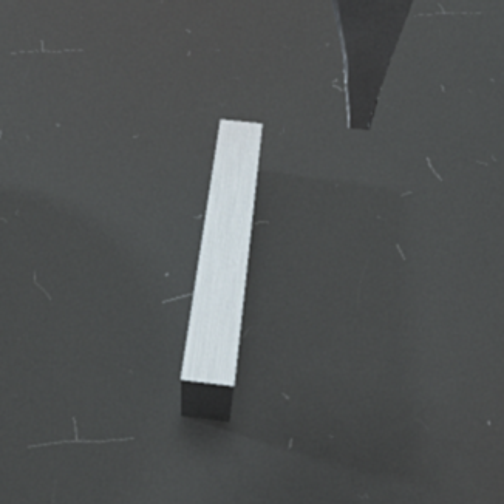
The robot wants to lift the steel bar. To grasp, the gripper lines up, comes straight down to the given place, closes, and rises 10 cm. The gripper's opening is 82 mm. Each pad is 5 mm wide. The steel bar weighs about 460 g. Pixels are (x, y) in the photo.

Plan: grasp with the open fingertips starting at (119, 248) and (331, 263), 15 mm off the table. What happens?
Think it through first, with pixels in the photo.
Way in: clear.
The fingers overlap it by 12 mm from their tips.
Width at the pads: 17 mm
Once gripped, the pads press on it head-on.
Weight: about 460 g
Center of mass: (224, 257), 1 mm horizontally from the middle of where it's gripped
The pads can hold that.
Answer: It's held firmly, and lifts cleanly.
